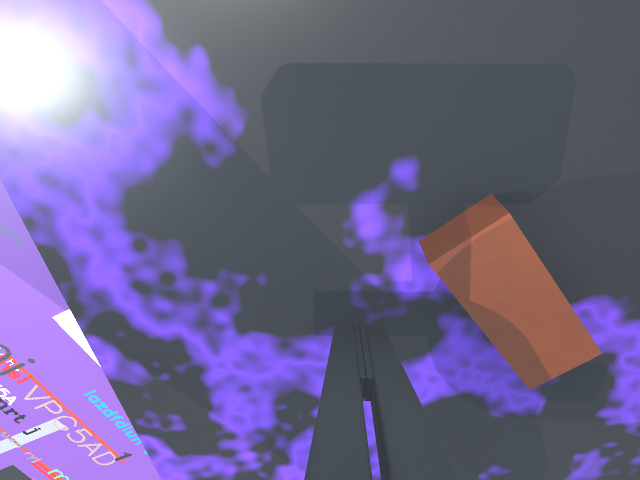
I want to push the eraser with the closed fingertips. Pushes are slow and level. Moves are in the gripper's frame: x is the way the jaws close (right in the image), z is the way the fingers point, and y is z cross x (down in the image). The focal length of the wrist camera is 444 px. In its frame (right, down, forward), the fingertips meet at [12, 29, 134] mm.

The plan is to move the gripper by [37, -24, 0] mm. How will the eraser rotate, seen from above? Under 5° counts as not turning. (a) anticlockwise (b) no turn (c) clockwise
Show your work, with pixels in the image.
The push goes from [358, 335] to [494, 269].
In the image, it goes mostly right.
The center of mass is at [511, 298]. Projected to the push's height, it's at [514, 302].
The push's line passes above the center of mass.
Pushing right, above the center of mass, turns it clockwise.
Answer: c

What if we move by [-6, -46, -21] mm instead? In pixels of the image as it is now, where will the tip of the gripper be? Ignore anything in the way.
[351, 228]
